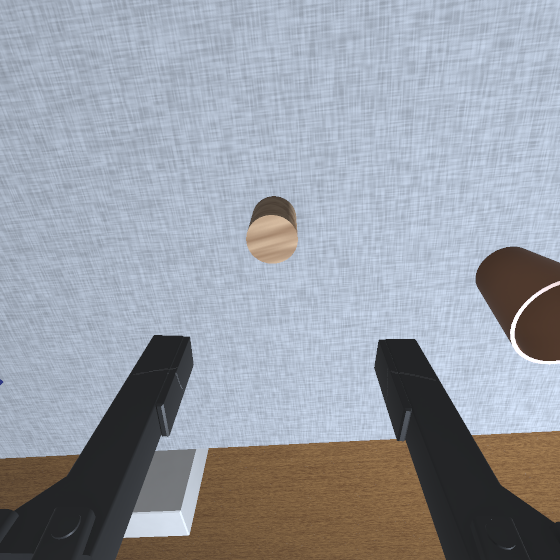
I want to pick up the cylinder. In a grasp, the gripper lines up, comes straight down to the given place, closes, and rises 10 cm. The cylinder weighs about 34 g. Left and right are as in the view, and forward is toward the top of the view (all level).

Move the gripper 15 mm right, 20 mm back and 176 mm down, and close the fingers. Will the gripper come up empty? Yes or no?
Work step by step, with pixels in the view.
Open fingertips: (266, 228) and (343, 228)
Their height above the table: 31 mm
Way in: a finger hits the cylinder at (262, 230).
Answer: Yes
